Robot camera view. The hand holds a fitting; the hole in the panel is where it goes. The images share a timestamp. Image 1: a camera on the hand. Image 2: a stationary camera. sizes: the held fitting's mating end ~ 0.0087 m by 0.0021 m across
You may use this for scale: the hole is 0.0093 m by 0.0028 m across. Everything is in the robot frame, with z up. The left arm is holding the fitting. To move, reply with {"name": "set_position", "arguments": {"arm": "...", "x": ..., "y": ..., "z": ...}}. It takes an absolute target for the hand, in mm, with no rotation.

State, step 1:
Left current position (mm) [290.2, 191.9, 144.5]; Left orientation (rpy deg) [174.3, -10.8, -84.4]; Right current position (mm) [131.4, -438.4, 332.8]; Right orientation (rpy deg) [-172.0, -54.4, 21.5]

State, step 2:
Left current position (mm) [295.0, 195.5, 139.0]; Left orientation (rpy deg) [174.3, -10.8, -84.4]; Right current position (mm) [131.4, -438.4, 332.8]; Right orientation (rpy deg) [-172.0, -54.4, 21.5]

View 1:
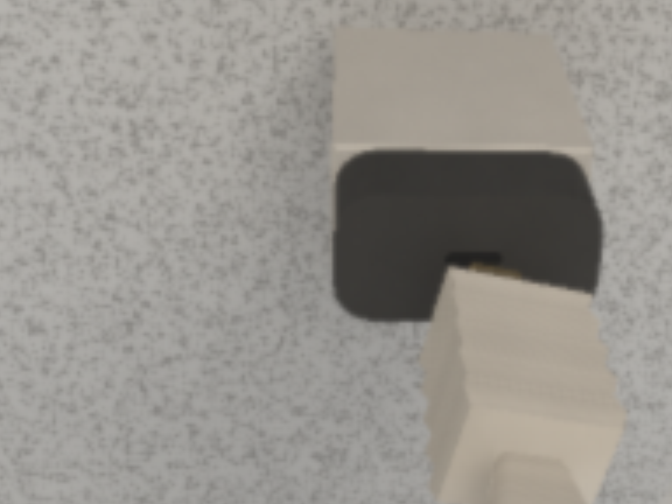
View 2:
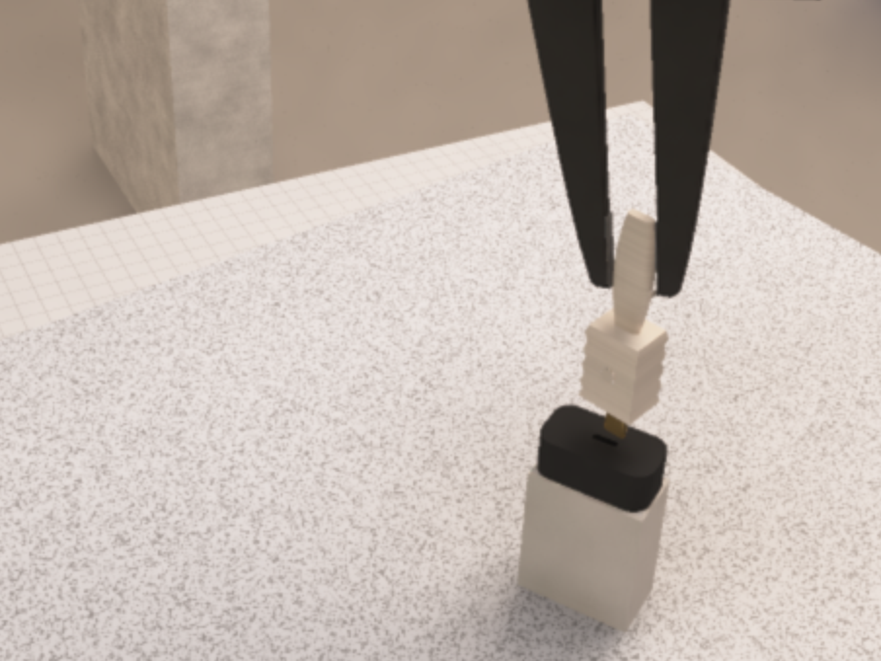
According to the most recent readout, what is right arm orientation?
[-172.0, -54.4, 21.5]

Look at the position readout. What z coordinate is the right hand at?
332.8 mm

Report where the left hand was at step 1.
[290.2, 191.9, 144.5]

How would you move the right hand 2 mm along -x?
{"name": "set_position", "arguments": {"arm": "right", "x": 129.4, "y": -438.4, "z": 332.8}}

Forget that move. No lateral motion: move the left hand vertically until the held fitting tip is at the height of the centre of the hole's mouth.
{"name": "set_position", "arguments": {"arm": "left", "x": 295.0, "y": 195.5, "z": 134.3}}
